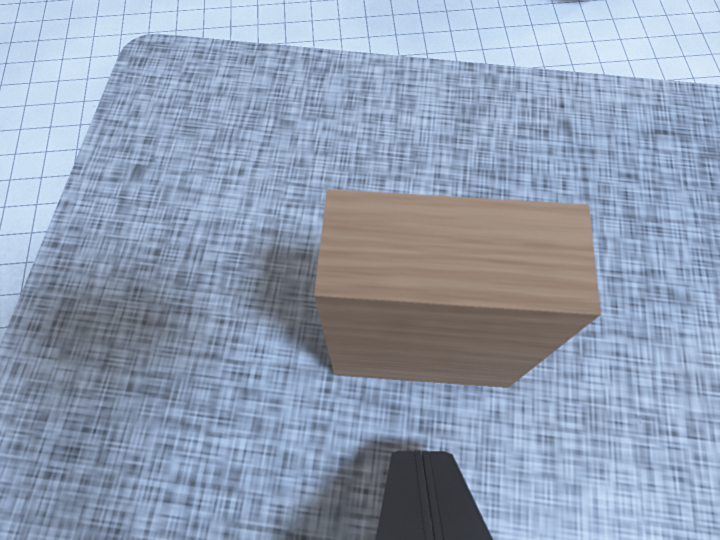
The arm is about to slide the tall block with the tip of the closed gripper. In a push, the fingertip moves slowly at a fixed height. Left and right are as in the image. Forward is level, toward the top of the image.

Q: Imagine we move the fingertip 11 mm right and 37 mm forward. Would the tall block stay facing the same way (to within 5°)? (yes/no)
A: no
